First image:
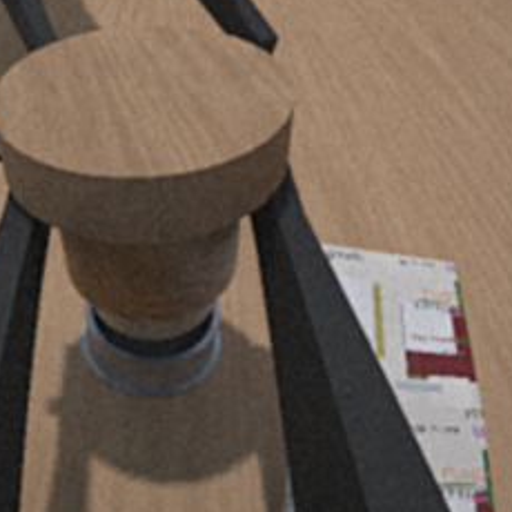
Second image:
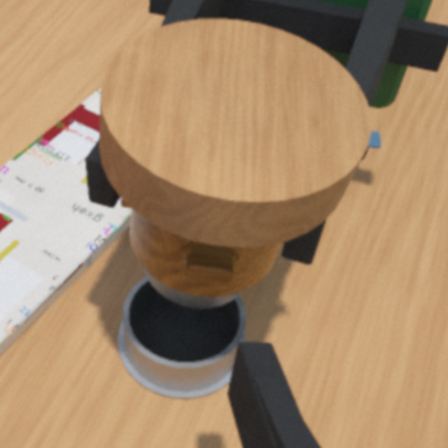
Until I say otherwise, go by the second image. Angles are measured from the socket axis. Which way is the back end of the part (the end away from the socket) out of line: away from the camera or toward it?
Toward it
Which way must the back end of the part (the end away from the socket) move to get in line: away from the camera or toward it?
Away from the camera
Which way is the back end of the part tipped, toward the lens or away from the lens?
Toward the lens
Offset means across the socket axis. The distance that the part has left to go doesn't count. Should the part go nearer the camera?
Yes
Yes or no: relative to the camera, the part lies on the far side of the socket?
Yes
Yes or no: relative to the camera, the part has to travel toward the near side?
Yes
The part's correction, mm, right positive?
-2.3 mm
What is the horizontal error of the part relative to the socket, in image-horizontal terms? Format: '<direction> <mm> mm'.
right 2.3 mm
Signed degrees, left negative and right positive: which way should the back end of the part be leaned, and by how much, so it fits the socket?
-5°
